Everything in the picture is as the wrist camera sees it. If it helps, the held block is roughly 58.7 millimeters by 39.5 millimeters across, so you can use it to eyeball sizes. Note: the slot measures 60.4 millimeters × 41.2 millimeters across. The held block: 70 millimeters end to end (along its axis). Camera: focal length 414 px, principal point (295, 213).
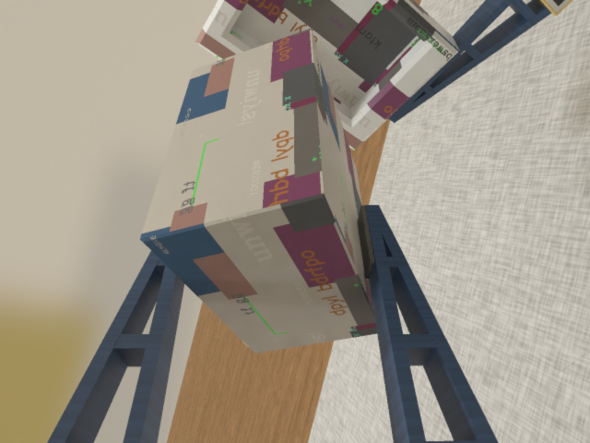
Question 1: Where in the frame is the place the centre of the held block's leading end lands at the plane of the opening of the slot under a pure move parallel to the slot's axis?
(289, 87)
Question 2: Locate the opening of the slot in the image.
(326, 40)
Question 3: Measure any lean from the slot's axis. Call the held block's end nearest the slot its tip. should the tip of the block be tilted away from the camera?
yes
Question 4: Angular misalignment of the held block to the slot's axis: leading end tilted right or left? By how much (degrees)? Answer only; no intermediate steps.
4 deg left
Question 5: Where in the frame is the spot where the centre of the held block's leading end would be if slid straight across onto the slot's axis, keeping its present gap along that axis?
(325, 73)
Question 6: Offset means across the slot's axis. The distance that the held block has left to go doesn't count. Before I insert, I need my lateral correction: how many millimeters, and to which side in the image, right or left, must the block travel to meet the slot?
12 mm, right
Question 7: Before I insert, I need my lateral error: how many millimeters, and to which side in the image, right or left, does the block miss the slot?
12 mm, left
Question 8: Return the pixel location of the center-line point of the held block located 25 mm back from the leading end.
(282, 170)
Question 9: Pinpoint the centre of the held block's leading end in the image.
(283, 123)
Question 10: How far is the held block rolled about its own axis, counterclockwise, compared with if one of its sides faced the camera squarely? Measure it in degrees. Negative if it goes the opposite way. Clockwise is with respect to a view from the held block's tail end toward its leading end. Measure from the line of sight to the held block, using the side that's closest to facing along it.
22
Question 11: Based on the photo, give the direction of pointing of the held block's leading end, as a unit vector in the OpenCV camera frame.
[-0.01, -0.74, 0.67]
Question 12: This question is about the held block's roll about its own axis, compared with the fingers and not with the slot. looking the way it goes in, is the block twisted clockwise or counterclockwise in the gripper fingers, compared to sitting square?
counterclockwise
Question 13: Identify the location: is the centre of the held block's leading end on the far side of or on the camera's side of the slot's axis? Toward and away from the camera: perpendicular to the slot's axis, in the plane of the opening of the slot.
Far side
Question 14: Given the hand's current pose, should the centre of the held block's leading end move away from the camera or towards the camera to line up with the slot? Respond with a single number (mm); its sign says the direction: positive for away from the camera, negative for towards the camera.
-20
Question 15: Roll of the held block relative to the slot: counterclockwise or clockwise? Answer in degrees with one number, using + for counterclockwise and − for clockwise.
-35
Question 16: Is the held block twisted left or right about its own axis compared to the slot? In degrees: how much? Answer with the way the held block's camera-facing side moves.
35 deg right
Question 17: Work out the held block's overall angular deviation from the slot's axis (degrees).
5
